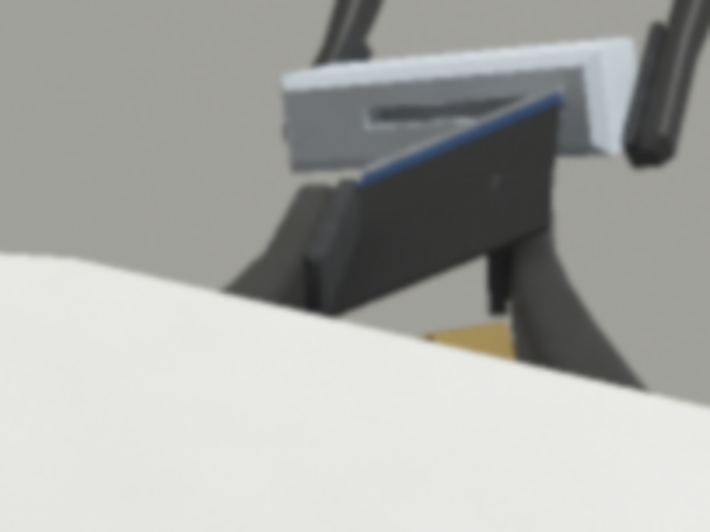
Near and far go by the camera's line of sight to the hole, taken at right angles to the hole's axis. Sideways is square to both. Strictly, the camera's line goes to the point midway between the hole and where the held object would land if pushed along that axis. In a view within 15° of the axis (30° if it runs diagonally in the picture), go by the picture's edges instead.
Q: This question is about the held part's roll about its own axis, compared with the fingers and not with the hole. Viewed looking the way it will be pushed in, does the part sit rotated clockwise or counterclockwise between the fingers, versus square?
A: counterclockwise
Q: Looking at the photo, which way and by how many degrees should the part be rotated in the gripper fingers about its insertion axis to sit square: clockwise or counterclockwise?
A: clockwise, 23°
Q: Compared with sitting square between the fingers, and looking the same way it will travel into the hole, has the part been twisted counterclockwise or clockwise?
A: counterclockwise
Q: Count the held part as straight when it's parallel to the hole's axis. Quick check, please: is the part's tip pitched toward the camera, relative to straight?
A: No
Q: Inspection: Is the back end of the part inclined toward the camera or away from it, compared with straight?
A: The back end is inclined 16° toward the camera.
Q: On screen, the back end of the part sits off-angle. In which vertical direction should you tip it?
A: Up
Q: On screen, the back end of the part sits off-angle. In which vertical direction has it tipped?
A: Down
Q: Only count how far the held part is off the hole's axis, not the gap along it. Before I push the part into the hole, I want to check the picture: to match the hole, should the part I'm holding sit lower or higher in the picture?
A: higher
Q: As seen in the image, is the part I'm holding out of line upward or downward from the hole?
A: downward
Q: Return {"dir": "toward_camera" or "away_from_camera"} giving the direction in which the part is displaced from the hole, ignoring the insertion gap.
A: {"dir": "toward_camera"}
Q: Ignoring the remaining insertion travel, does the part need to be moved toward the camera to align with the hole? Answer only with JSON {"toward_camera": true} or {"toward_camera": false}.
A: {"toward_camera": false}
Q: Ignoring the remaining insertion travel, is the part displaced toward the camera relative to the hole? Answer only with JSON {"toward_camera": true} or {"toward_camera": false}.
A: {"toward_camera": true}
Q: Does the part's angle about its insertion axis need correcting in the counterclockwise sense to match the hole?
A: No.
